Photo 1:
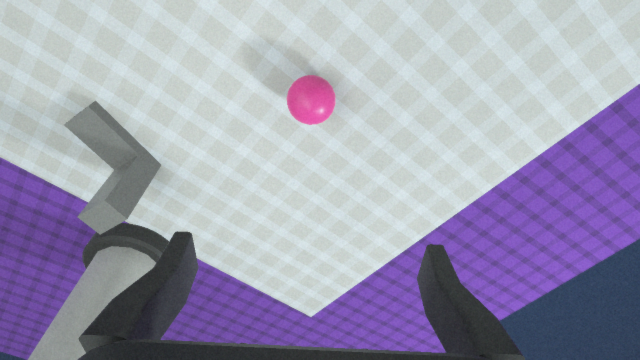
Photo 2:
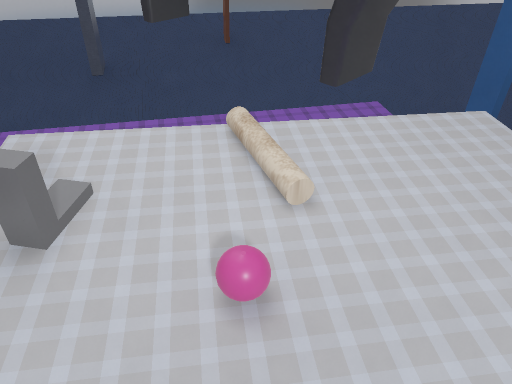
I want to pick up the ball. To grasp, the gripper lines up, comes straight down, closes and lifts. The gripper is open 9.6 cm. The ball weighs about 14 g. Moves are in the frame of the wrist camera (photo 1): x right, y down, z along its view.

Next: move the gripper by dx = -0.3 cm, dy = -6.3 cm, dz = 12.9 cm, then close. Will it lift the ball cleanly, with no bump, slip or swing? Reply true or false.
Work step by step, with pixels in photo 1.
Open fingertips: (246, 137) and (372, 144)
Their height above the table: 2.3 cm
Way in: clear.
Between the pads: nothing. They close 0.2 cm to the side of it.
Answer: false

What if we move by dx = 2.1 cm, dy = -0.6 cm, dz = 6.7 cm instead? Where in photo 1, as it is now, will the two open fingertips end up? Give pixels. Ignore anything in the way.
(266, 220) and (426, 228)

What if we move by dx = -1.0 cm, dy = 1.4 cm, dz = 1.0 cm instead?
(180, 278) and (392, 289)

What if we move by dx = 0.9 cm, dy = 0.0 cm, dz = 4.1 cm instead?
(237, 237) and (418, 246)

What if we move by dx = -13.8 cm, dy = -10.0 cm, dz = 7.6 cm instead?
(12, 67) and (168, 76)

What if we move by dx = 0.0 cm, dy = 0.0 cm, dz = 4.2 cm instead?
(220, 237) and (400, 246)

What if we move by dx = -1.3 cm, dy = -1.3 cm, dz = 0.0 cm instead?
(165, 221) and (391, 233)

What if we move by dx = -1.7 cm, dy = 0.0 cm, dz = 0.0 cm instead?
(154, 251) and (381, 262)
